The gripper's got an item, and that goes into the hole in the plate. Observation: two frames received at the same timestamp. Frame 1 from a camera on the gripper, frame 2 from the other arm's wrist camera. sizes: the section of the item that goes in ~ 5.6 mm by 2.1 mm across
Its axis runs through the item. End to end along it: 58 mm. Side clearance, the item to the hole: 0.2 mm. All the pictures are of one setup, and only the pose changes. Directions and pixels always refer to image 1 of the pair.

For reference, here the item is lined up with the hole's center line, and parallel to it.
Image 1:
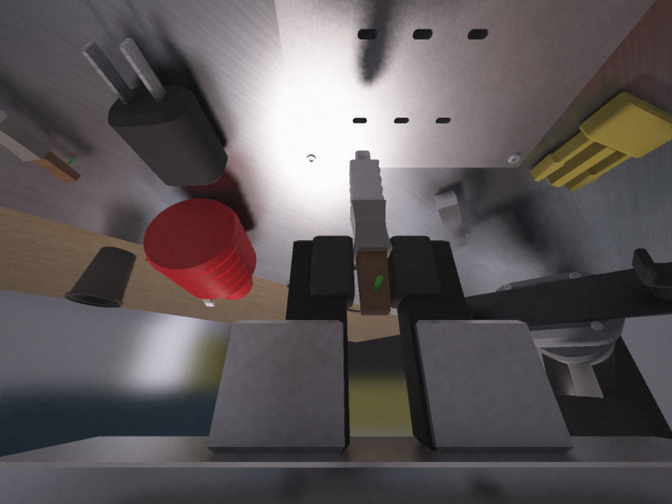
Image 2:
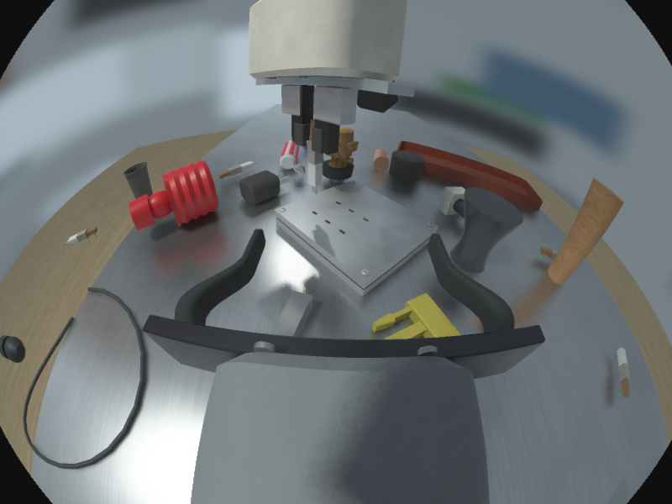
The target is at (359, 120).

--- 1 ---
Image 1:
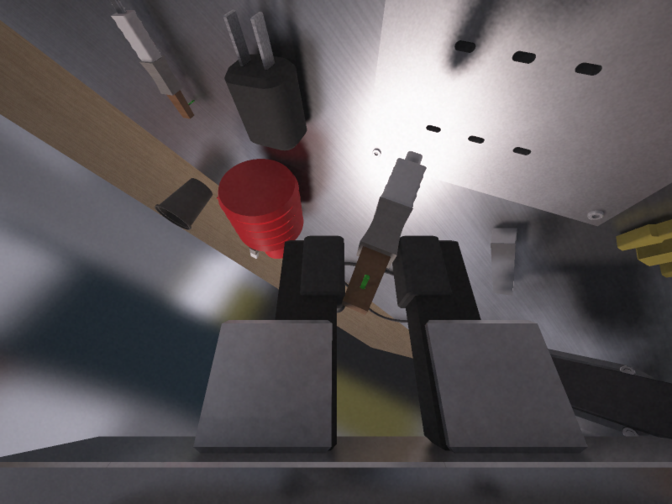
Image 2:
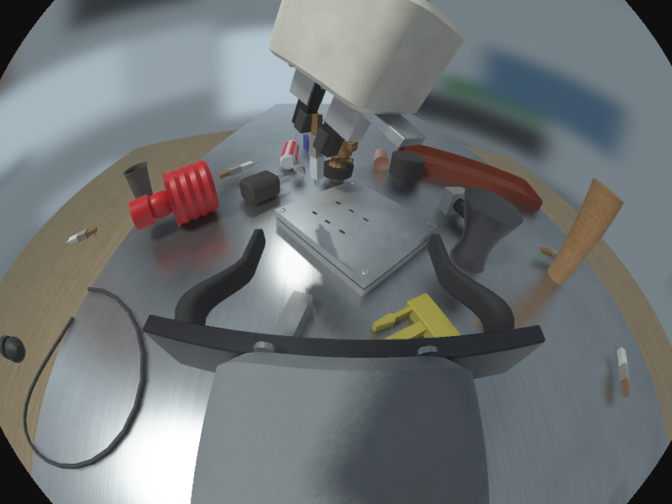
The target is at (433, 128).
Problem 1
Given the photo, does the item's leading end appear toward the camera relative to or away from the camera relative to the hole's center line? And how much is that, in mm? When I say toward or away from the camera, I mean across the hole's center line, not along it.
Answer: toward, 4.1 mm
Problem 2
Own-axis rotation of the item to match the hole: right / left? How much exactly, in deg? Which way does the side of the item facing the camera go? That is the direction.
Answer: left, 3 degrees
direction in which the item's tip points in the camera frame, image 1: [0.40, -0.82, 0.41]

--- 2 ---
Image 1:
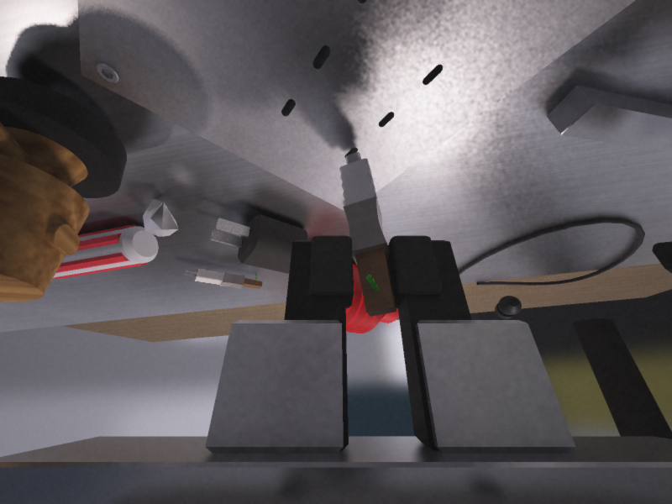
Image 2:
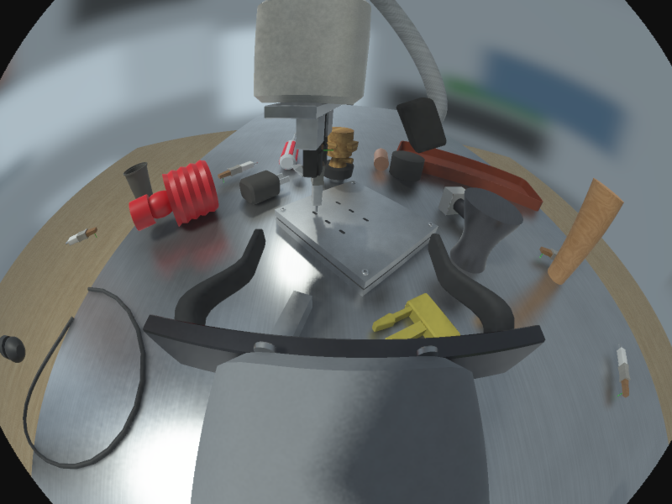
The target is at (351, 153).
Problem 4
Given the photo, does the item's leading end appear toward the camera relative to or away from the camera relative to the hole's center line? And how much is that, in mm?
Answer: toward, 1.0 mm
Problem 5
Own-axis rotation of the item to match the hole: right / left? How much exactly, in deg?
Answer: left, 30 degrees
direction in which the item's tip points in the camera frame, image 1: [-0.08, -0.85, 0.52]

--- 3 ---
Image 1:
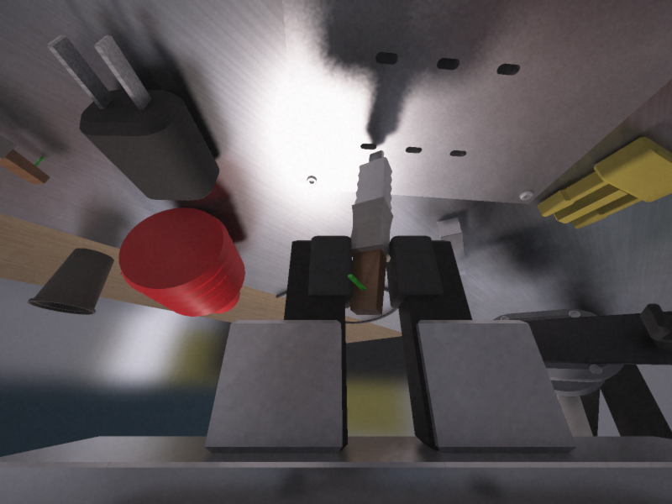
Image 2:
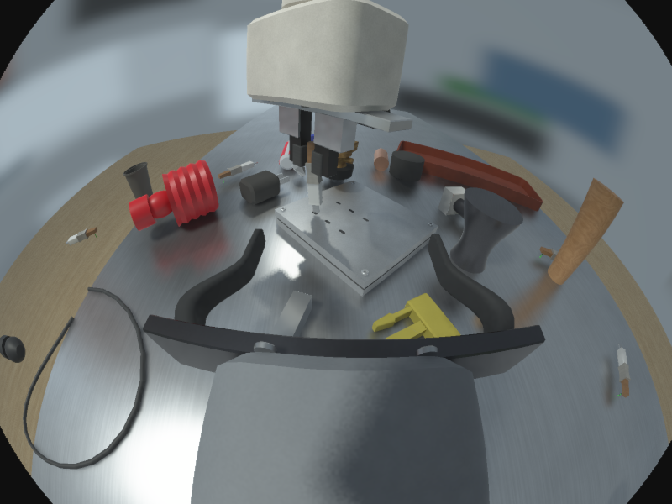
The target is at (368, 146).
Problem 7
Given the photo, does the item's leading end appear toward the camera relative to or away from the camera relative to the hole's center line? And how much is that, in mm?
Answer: away, 1.4 mm
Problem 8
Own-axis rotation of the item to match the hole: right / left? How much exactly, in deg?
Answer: right, 32 degrees
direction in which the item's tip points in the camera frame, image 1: [0.13, -0.86, 0.50]

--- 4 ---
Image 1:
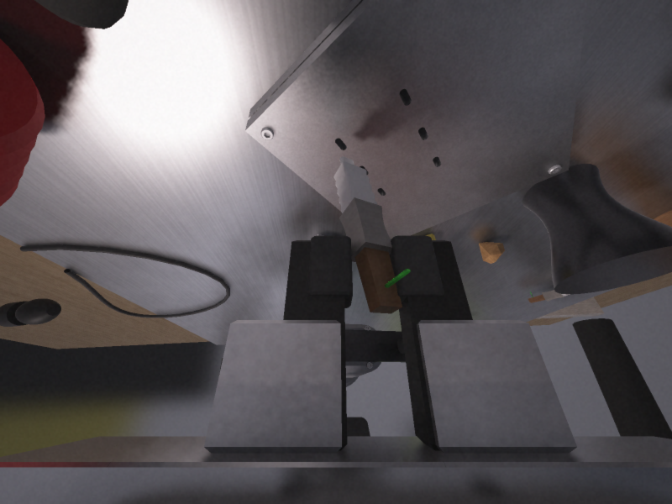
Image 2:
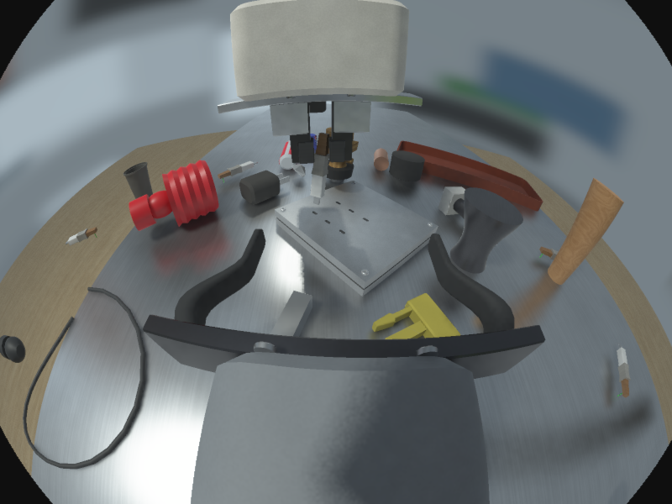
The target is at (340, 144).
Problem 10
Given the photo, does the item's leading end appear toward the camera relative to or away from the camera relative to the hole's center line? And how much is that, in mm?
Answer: away, 0.5 mm
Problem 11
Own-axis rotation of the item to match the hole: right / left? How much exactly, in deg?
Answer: right, 24 degrees
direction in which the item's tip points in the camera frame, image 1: [-0.14, -0.82, 0.55]

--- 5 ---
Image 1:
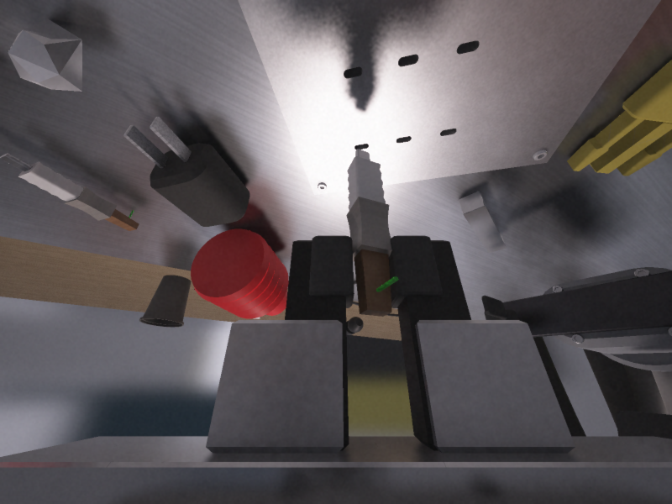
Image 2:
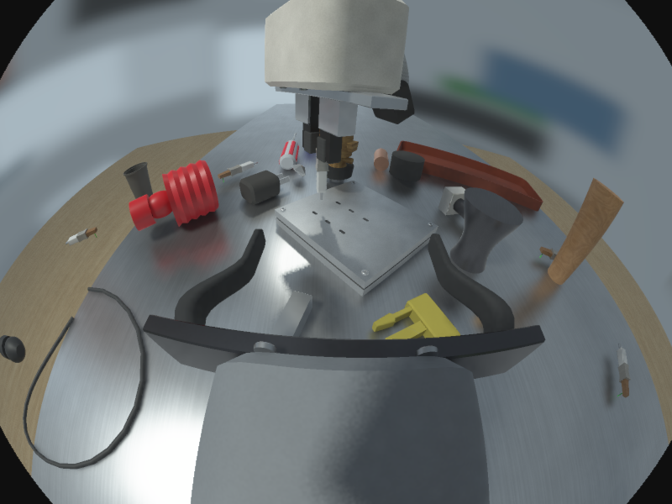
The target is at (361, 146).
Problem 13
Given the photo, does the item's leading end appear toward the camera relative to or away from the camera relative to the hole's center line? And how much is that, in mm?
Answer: toward, 6.4 mm
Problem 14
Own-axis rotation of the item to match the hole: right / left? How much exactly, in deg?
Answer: left, 31 degrees
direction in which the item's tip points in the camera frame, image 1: [0.00, -0.87, 0.49]
